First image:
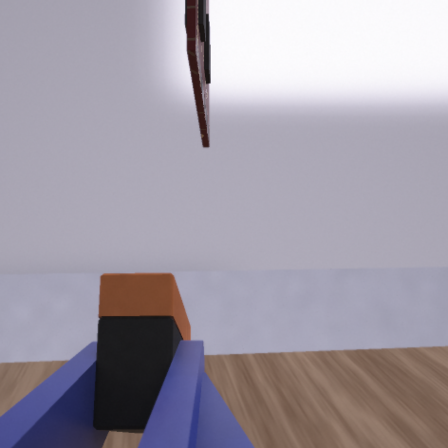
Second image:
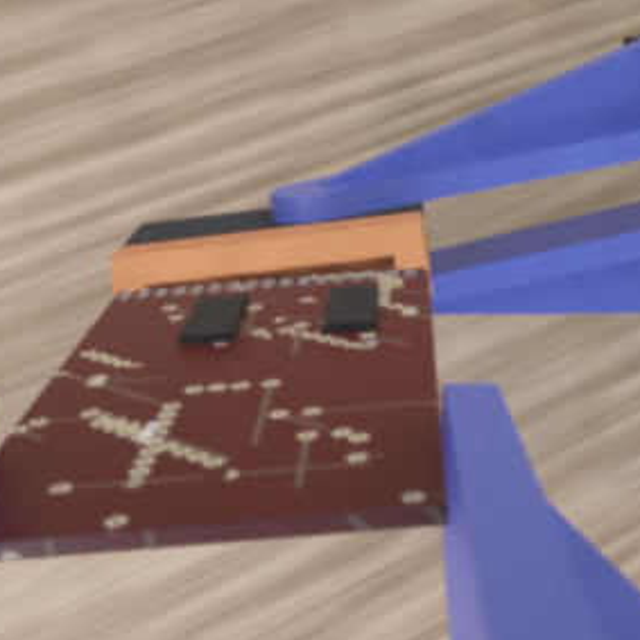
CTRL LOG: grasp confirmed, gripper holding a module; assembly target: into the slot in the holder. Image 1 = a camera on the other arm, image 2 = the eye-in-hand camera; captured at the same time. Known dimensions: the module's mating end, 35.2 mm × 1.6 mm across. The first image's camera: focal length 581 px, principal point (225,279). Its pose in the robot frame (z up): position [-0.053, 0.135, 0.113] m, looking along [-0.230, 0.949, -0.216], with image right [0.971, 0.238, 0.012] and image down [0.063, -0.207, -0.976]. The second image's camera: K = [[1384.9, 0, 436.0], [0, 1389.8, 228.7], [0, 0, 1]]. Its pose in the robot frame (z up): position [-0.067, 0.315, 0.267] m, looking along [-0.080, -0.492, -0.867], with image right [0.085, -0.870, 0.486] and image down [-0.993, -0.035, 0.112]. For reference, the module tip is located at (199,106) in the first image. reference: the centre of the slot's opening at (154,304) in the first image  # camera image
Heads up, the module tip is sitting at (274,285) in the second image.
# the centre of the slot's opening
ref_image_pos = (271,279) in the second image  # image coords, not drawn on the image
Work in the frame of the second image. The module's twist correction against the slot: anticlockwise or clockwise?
The twist correction is anticlockwise.

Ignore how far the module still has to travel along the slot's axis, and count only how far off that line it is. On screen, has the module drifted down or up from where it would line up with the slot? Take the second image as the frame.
Up

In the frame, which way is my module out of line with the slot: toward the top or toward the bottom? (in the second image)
top

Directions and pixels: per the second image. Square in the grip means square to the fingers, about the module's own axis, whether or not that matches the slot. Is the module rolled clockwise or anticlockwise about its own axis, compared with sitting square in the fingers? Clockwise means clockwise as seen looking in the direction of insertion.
anticlockwise

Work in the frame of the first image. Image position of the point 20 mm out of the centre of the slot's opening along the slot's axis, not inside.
(156,209)

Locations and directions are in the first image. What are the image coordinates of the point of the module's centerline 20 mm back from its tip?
(199,23)

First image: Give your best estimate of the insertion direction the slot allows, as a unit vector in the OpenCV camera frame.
[0.01, 0.96, -0.27]

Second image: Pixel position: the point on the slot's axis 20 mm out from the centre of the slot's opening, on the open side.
(257,317)

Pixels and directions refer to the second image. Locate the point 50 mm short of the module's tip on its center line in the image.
(217,447)

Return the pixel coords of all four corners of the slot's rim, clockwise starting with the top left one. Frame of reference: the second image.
(146,286), (394,257), (395,272), (148,301)

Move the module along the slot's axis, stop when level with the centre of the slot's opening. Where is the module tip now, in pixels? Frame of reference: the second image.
(299,213)

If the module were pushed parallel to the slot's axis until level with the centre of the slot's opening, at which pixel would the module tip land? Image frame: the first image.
(199,297)
